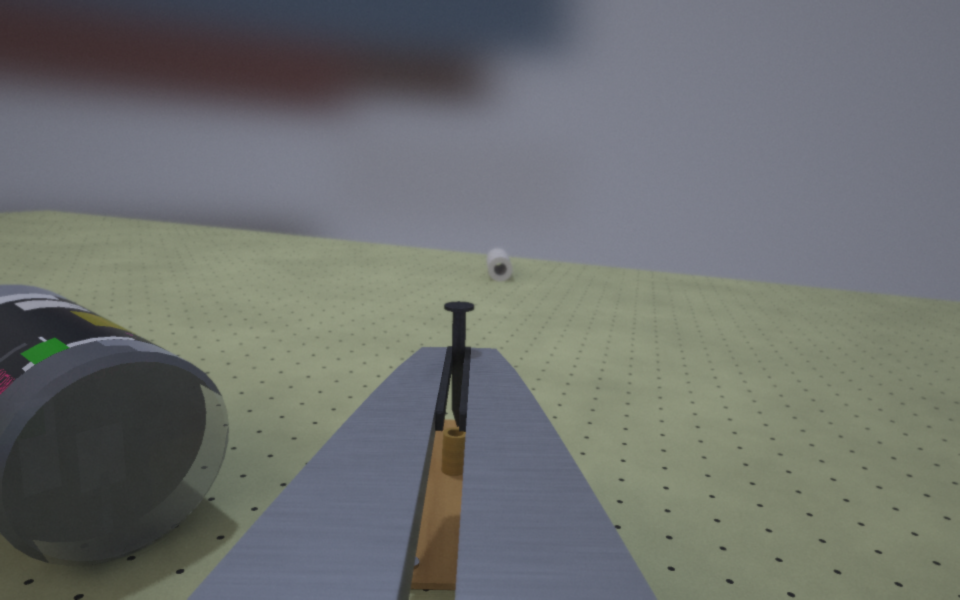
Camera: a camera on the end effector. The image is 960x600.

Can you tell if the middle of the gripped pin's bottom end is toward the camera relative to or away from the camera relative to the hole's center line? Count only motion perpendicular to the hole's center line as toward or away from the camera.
Toward
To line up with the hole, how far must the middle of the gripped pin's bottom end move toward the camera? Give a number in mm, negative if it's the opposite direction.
-20.5
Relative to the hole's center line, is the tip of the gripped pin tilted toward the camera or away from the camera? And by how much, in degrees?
Away, 1°
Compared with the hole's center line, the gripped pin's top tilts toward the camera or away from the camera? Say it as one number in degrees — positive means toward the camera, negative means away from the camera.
1
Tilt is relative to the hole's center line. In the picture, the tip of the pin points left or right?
right
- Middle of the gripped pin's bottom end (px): (457, 426)
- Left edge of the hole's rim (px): (447, 432)
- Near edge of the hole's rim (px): (455, 436)
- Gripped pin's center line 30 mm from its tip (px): (459, 324)
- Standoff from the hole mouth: 11.5 mm
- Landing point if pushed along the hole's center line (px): (455, 463)
